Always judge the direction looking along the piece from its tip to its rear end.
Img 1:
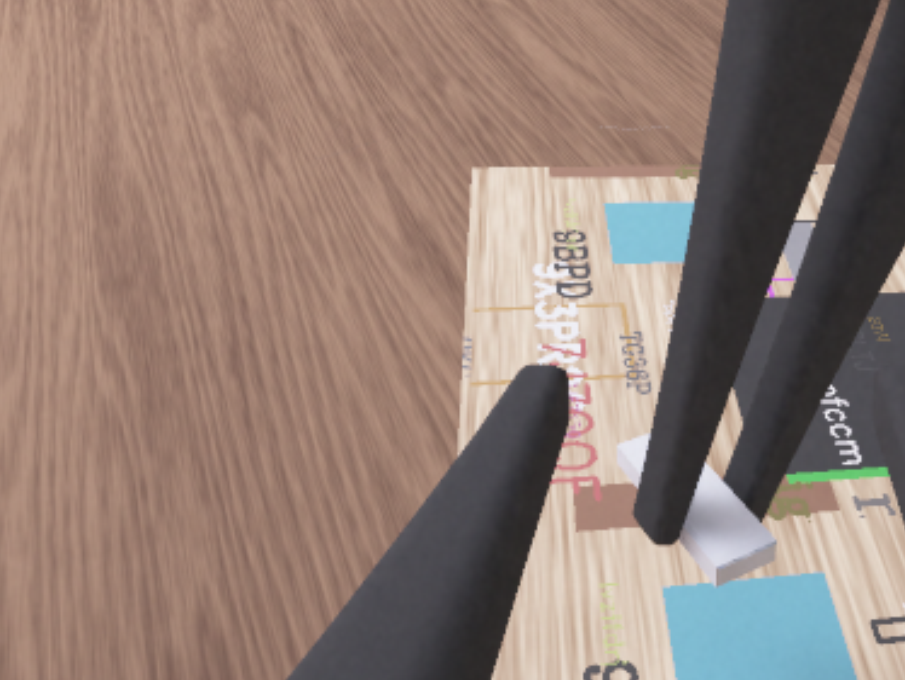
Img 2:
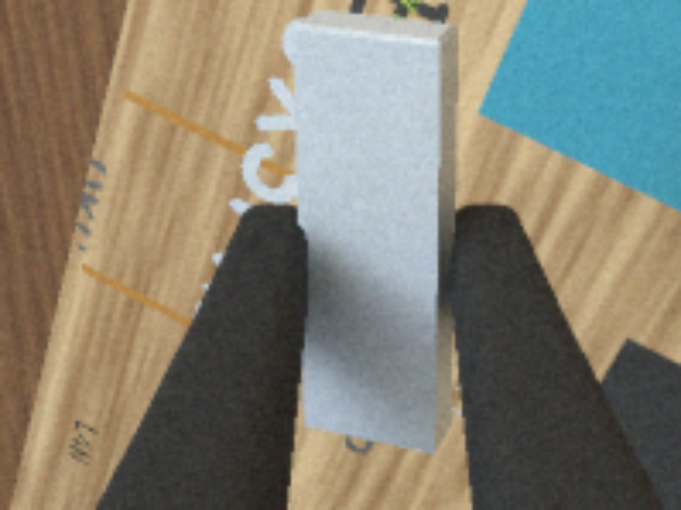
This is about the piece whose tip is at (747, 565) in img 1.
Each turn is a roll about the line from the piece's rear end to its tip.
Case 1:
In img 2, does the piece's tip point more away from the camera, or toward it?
Away
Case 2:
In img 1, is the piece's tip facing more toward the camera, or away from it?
Toward
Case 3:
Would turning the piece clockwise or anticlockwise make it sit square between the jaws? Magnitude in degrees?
Clockwise, 20 deg
